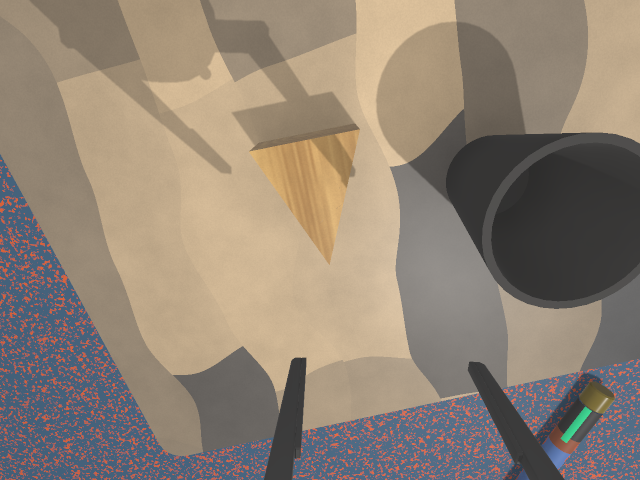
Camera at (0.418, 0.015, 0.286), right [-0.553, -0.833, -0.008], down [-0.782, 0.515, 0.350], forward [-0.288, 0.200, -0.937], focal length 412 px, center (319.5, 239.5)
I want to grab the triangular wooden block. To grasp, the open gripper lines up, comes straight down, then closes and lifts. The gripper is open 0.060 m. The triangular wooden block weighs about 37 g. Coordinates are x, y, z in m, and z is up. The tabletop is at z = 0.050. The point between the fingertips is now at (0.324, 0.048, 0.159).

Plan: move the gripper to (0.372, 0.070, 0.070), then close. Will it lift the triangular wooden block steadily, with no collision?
Yes.
